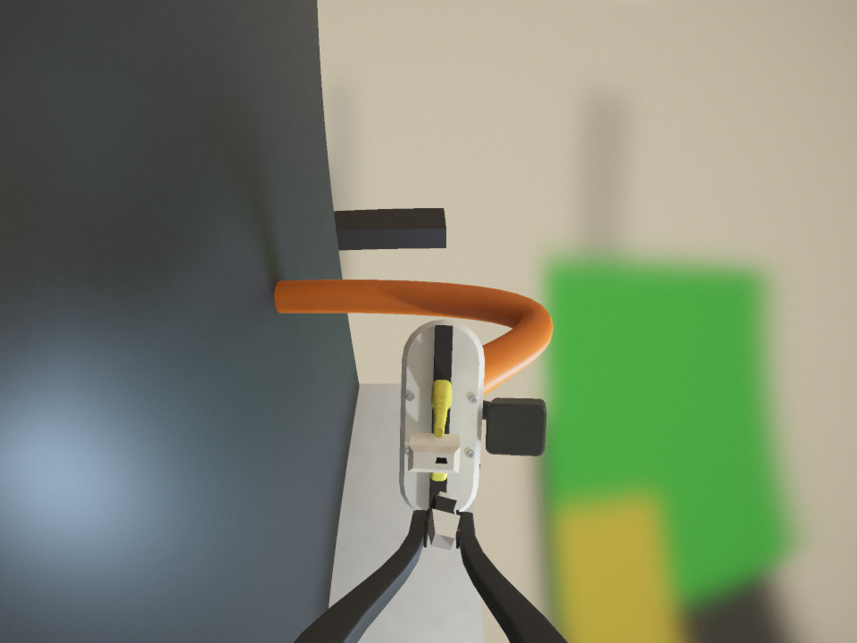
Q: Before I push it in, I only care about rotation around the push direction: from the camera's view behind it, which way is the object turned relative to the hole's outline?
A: Clockwise
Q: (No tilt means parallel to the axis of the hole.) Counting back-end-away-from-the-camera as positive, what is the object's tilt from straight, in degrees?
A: -2 degrees
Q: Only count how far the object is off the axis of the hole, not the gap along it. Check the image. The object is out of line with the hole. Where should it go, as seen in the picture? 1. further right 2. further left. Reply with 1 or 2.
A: 2
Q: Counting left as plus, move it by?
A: 1.8 mm
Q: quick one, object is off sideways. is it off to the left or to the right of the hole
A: to the right
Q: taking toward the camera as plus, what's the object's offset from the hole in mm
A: -5.3 mm
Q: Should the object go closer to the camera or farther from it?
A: Closer
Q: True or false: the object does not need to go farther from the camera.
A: True
